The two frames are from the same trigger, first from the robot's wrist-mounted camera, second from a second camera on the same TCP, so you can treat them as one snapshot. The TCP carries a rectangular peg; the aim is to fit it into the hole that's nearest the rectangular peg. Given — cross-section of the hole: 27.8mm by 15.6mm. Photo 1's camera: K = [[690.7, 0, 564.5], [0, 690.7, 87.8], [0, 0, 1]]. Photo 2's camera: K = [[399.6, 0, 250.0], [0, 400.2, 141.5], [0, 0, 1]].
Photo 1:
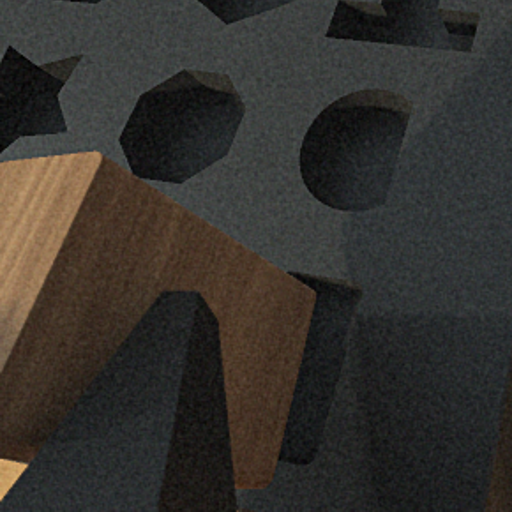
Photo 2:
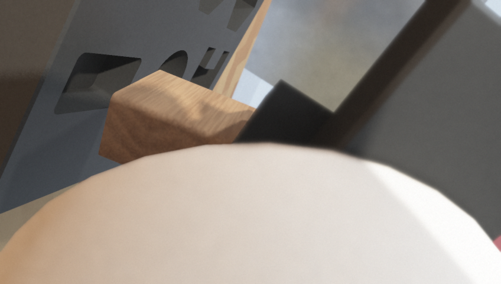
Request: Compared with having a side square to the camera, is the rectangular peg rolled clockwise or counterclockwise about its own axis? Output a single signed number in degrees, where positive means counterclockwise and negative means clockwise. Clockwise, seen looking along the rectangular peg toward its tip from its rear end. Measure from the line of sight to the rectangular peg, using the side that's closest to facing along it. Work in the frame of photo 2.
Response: +25
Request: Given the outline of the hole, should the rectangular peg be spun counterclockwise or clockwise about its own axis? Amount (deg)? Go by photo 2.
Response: Clockwise, 9°
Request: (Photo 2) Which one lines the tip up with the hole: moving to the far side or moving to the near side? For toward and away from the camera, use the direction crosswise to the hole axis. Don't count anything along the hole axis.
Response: Far side
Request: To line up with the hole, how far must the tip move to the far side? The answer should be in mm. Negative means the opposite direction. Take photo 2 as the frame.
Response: +4
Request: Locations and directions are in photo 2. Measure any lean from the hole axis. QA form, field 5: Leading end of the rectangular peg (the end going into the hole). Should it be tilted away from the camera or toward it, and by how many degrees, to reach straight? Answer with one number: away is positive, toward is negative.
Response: 3°
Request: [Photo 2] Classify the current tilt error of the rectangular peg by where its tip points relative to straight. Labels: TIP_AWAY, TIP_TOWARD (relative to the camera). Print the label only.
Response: TIP_TOWARD
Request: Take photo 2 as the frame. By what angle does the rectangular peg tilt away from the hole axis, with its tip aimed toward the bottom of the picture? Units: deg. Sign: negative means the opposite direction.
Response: +12
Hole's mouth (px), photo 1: [295, 362]
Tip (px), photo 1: [251, 382]
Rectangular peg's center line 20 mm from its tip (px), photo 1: [153, 344]
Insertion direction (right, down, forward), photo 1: [0.09, 0.45, 0.89]
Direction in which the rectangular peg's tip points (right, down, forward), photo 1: [0.24, 0.57, 0.79]
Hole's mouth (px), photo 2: [102, 83]
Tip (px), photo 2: [132, 108]
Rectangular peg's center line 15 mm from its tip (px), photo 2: [192, 132]
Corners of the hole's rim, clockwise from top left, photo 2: [80, 51], [143, 58], [118, 106], [51, 115]
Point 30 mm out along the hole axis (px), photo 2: [203, 150]
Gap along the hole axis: 11 mm
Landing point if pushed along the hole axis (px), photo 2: [94, 82]
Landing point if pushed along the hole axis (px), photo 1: [286, 387]
